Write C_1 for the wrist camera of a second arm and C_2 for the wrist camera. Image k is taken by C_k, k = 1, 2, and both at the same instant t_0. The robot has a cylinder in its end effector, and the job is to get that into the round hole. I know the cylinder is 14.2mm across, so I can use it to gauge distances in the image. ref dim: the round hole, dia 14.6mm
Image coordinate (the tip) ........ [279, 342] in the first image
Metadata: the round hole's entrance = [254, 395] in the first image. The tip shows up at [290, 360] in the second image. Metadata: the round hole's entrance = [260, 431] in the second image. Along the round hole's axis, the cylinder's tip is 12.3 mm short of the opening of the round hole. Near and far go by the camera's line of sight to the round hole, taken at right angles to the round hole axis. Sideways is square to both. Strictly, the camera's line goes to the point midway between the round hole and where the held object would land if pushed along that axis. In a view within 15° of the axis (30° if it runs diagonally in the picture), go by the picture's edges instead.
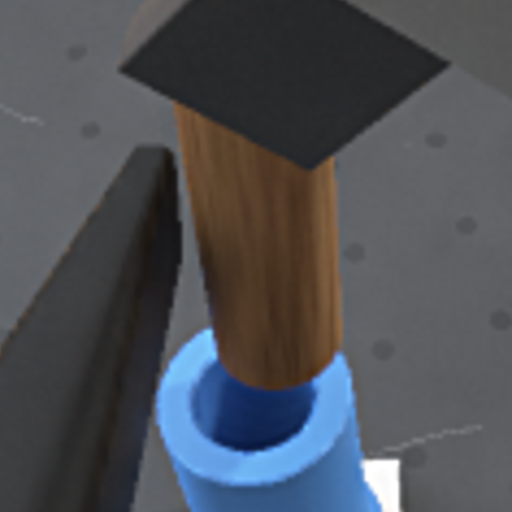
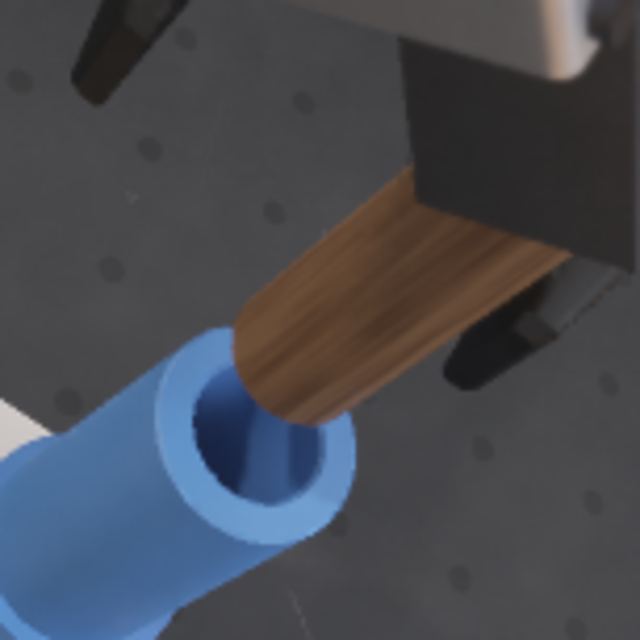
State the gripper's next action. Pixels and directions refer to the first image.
Tilt the cylinder's back end 3 degrees left, pivoting on its tip. Shift the cylinder 4.1 mm left and 1.4 mm away from the camera. Then slide it straight in.
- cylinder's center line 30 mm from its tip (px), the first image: [260, 172]
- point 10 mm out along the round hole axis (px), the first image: [243, 352]
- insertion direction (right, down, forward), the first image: [0.01, 0.60, 0.80]
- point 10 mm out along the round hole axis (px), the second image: [311, 398]
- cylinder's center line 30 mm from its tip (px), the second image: [450, 238]
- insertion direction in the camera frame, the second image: [-0.58, 0.44, 0.69]
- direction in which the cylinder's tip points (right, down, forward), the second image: [-0.53, 0.45, 0.72]
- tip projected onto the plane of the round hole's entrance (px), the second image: [228, 403]
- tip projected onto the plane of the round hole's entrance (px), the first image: [290, 396]

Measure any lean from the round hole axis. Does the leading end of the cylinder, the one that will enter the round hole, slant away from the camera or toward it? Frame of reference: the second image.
away

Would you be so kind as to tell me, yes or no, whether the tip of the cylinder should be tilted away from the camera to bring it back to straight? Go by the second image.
No

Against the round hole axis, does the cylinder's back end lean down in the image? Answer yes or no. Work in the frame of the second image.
no
